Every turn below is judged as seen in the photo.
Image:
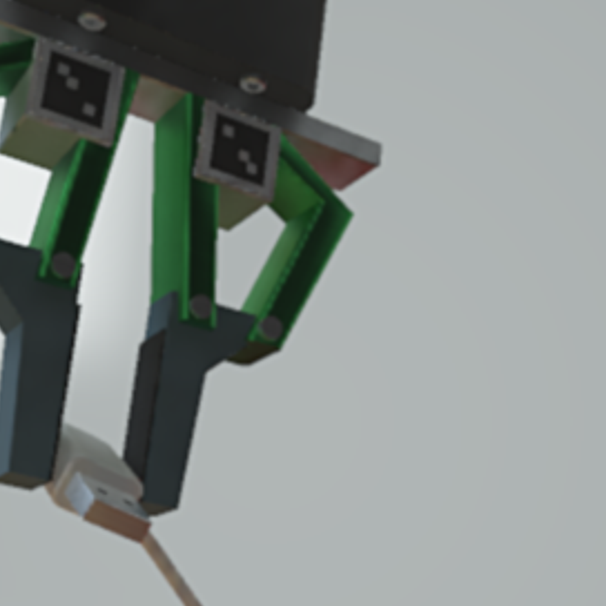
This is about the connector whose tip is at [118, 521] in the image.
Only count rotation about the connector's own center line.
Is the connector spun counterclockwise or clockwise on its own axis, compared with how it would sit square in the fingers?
Clockwise

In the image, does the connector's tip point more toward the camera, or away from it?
Toward
